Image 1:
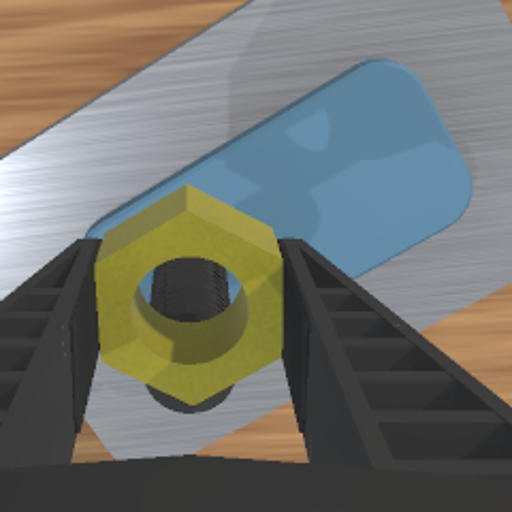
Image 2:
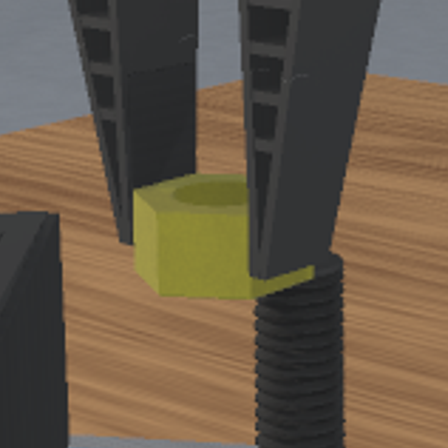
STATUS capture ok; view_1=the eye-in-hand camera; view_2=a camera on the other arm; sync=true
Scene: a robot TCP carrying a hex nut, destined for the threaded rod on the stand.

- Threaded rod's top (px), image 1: (189, 373)
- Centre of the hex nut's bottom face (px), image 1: (189, 274)
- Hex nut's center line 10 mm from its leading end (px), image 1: (189, 301)
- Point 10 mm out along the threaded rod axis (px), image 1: (189, 406)
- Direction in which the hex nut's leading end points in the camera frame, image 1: [0.00, -0.28, 0.96]
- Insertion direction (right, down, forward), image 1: [0.00, -0.28, 0.96]
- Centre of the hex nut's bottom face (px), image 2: (223, 275)
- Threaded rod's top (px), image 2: (298, 259)
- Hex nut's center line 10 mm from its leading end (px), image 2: (222, 215)
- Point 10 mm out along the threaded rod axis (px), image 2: (297, 201)
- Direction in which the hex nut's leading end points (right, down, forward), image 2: [0.00, 0.98, 0.20]
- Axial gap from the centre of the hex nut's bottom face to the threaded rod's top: 1.3 mm
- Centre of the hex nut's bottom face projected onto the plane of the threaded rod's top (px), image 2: (223, 282)
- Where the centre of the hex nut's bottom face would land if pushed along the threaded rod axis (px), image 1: (189, 271)
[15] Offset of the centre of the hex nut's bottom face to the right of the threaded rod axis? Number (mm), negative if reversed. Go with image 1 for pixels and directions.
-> 0.0
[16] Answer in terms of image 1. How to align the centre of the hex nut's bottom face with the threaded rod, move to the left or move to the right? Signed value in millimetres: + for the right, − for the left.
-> 0.0
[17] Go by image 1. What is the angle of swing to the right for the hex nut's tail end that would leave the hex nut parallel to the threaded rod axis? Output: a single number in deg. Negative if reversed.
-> 0
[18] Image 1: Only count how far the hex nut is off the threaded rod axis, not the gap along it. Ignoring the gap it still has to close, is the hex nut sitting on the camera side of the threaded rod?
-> Yes
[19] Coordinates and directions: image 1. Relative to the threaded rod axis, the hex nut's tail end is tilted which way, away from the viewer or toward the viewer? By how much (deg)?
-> 0°
